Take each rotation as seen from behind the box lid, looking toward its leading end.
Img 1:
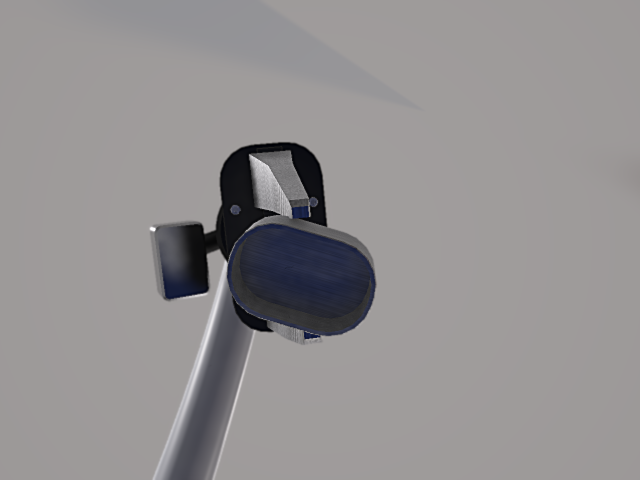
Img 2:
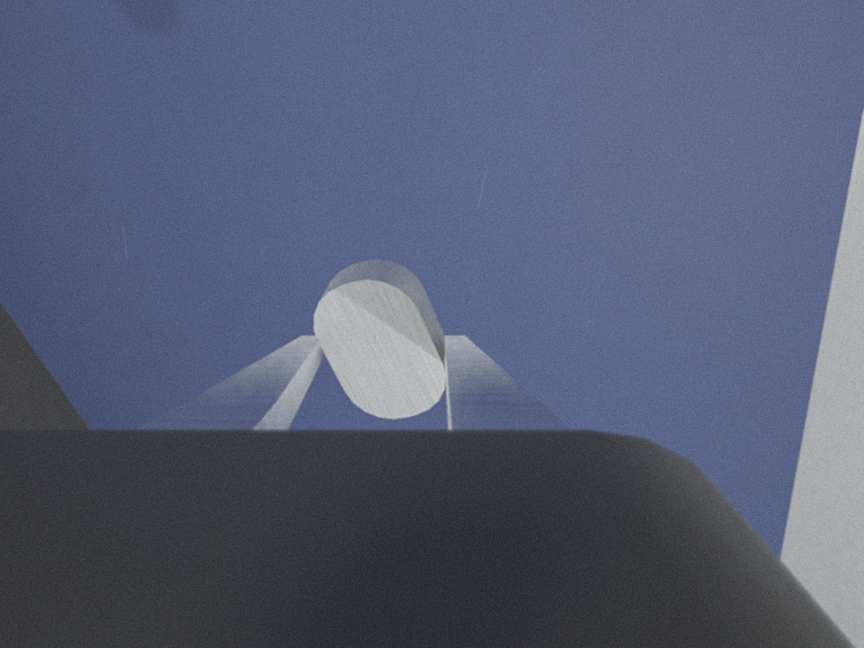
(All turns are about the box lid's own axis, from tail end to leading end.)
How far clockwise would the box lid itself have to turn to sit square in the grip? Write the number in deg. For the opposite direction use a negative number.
22
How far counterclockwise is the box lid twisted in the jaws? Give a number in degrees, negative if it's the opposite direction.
22
